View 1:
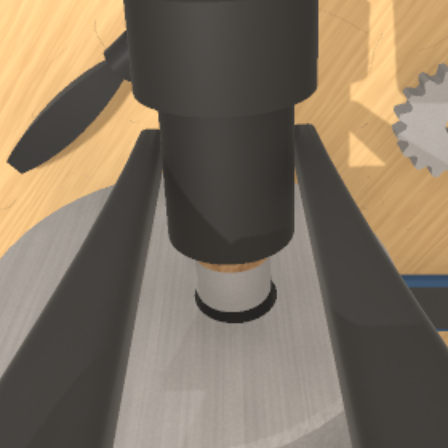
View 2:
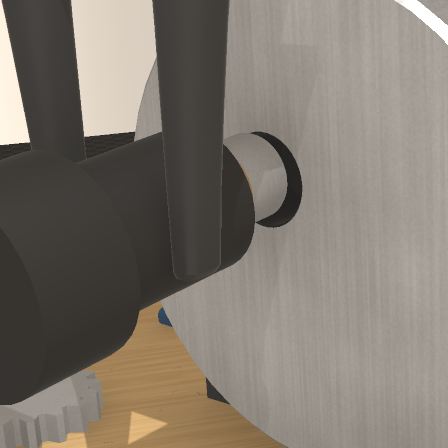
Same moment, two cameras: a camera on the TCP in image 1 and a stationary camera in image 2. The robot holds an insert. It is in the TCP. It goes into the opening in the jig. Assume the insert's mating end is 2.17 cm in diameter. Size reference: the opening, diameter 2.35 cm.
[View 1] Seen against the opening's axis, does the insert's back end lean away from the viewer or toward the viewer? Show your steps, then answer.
If it were straight, the insert would be seen about 50° from end-on
It's seen about 53° from end-on
Its back end leans 53 - 50 = 3° away from the viewer, so its tip points toward the viewer
Answer: Away

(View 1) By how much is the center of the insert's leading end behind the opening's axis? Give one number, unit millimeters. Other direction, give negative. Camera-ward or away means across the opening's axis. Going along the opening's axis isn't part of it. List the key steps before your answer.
View 1: tip at [234, 289], opening at [235, 293]
View 2: tip at [255, 174], opening at [264, 180]
Let g be the gap along the axis, d the offset away from view 1's camera, and s the offset to the right in view 1
s ≈ -0.5 mm
In view 1 it looks 1.3 mm out along the axis: 0.76 g + 0.65 d = 1.3
In view 2 it looks -2.1 mm across the axis (down is positive): 0.94 d - 0.33 s = -2.1
Solving: g = 3.8 mm, d = -2.4 mm
Answer: -2.4

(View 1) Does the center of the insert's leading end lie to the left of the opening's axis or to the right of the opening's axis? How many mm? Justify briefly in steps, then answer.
Tip at [234, 289], opening at [235, 293]
Gap along the axis ≈ 3.8 mm
Pushed straight in, it lands at [234, 299]
Its miss has a component of 1.7 px to the left
Scale that way ≈ 3.36 px/mm
Offset = 1.7 / 3.36 = 0.5 mm
Answer: 0.5 mm left

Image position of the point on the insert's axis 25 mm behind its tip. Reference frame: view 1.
[230, 214]

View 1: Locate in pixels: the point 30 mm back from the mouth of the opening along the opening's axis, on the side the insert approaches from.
[232, 208]

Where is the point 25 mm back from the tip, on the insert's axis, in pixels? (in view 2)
[185, 203]

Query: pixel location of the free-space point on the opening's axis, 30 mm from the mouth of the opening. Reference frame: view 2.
[180, 208]

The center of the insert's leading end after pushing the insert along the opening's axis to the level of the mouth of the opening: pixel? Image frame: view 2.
[265, 171]

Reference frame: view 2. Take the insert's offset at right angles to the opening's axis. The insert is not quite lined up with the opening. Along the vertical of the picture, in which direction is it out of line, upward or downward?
Upward

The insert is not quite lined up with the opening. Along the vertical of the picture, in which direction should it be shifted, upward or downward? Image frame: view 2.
Downward
